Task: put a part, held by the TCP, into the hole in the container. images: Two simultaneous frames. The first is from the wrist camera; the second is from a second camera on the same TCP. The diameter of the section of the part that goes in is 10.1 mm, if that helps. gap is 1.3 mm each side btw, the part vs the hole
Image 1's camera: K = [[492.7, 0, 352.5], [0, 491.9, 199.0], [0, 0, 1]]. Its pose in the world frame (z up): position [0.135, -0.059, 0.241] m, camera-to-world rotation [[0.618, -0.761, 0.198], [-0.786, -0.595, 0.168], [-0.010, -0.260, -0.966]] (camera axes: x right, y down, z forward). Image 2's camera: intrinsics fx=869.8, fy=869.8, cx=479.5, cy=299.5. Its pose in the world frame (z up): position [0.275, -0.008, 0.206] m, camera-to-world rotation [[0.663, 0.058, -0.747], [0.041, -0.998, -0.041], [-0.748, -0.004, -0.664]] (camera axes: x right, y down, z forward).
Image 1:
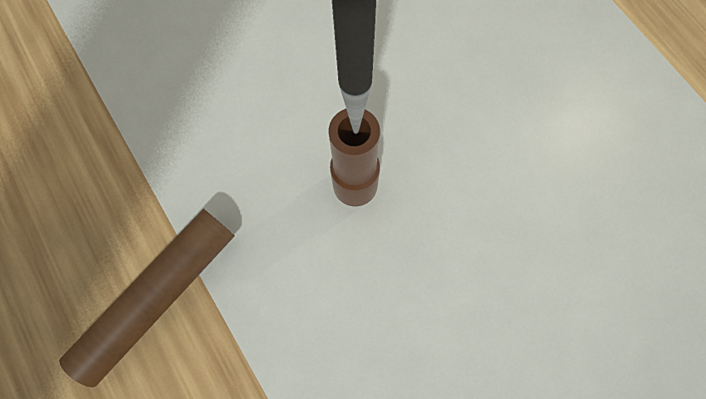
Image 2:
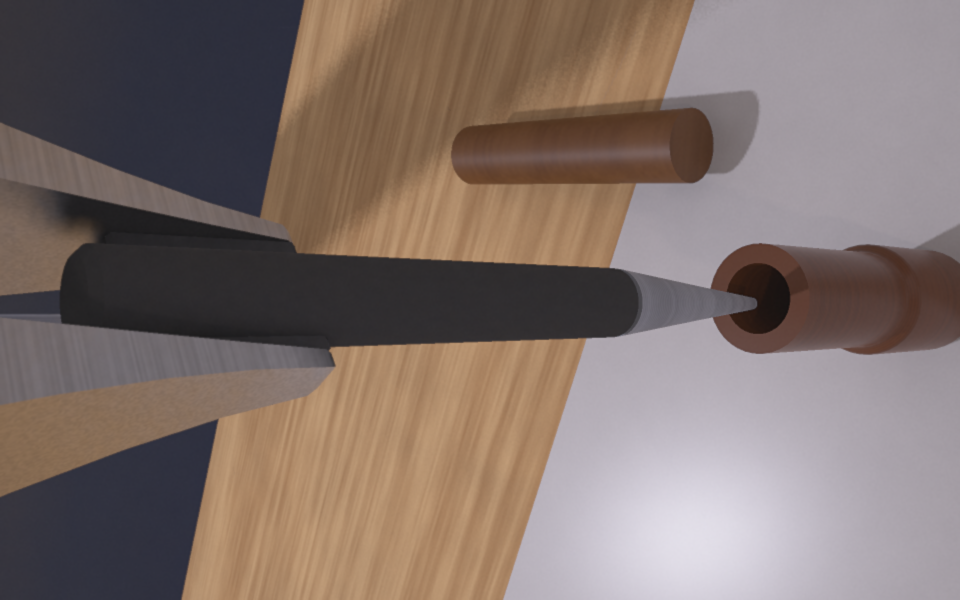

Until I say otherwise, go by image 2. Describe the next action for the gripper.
It's lined up and straight, so push it straight in.

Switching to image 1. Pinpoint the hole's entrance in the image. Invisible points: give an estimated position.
(354, 130)

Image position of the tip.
(355, 130)

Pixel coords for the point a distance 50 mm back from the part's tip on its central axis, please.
(354, 59)

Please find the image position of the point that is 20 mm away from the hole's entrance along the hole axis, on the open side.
(353, 107)

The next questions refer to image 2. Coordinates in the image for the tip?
(751, 303)

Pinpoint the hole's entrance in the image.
(757, 298)

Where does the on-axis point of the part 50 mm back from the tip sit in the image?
(556, 302)

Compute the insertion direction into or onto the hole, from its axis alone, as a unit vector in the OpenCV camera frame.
[0.75, 0.00, 0.66]

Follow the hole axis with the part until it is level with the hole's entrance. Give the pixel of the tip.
(756, 303)

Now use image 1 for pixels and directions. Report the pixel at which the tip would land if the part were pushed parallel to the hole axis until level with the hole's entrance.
(355, 132)

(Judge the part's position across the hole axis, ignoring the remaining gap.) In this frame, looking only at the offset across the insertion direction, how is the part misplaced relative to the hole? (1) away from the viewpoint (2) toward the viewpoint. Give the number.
2
